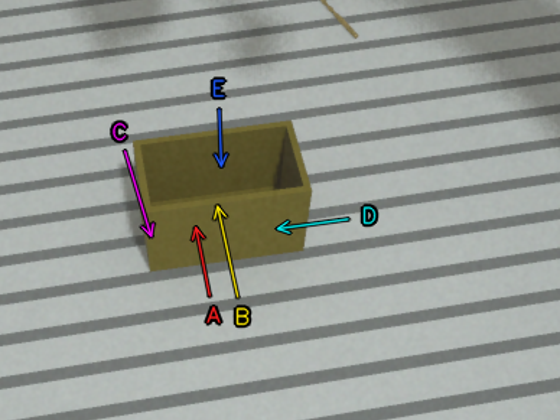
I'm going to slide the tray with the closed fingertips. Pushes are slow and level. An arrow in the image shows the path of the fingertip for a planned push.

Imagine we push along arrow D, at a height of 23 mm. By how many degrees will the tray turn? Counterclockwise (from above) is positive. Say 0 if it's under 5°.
-14

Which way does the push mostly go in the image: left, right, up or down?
left

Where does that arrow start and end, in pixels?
From (348, 219) to (277, 228)
